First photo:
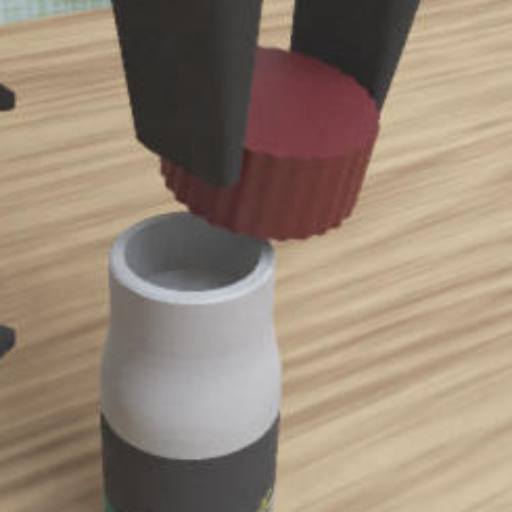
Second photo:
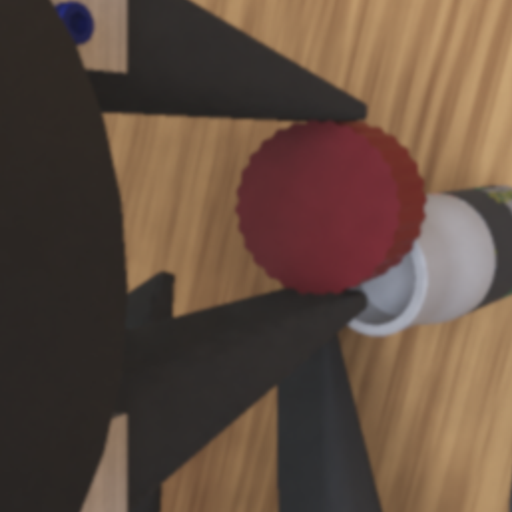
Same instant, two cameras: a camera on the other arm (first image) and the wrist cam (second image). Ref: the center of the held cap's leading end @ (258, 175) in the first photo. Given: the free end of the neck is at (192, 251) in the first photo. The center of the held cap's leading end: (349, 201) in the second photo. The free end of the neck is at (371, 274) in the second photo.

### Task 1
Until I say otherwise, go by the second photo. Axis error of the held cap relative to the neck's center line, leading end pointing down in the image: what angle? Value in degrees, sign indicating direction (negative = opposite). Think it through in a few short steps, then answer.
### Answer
Leading end at (349, 201)
10 mm back along its center line: (327, 205)
If it were straight, that would be at (317, 205)
The difference has a component of 1.8 px down in the image
At about 5.42 px/mm, that's 1.8 / 5.42 = 0.3 mm
Its tail end leans asin(0.3 / 10) = 2° that way, so its leading end points up in the image
Answer: -2

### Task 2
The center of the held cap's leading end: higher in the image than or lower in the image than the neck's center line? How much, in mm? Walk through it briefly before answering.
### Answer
Leading end at (349, 201), neck at (371, 274)
Gap along the axis ≈ 6.8 mm
Pushed straight on, it lands at (369, 198)
Its miss has a component of 75.1 px up in the image
Scale that way ≈ 4.96 px/mm
Offset = 75.1 / 4.96 = 15.1 mm
Answer: Higher, 15.1 mm

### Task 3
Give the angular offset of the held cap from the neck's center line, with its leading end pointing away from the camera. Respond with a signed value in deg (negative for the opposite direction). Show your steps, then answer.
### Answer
Leading end at (349, 201)
10 mm back along its center line: (327, 205)
If it were straight, that would be at (317, 205)
The difference has a component of 8.6 px toward the camera
At about 4.53 px/mm, that's 8.6 / 4.53 = 1.9 mm
Its tail end leans asin(1.9 / 10) = 11° that way, so its leading end points away from the camera
Answer: 11

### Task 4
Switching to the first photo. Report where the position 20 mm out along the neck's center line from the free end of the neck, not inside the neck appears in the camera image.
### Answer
(193, 130)

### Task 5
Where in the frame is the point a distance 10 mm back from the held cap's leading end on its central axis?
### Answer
(271, 122)

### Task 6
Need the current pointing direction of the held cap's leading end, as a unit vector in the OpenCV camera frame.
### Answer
[-0.17, 0.81, 0.55]

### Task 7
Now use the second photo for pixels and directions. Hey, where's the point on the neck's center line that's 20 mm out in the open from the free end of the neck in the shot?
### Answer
(309, 292)

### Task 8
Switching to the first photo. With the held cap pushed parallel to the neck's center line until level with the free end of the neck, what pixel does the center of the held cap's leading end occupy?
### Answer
(257, 213)

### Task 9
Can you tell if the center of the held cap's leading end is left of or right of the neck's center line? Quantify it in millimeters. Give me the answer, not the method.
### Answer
Right, 9.8 mm

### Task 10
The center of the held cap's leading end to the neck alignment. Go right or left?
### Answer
Left

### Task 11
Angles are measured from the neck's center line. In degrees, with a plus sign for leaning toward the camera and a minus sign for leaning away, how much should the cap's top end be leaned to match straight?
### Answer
-7°

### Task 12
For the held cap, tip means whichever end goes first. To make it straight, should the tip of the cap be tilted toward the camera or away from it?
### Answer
The tip should be tilted 7° toward the camera.
